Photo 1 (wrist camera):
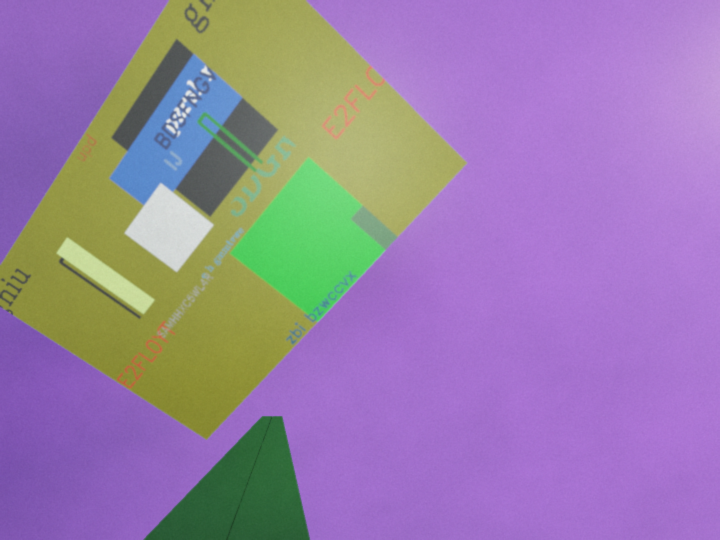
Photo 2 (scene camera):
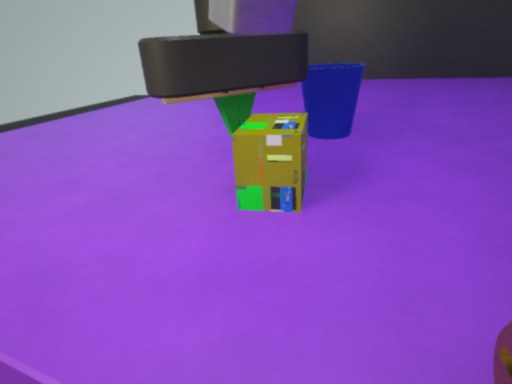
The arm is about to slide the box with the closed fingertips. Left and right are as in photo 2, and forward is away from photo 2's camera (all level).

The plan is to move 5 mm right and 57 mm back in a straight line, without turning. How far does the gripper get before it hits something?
About 19 mm
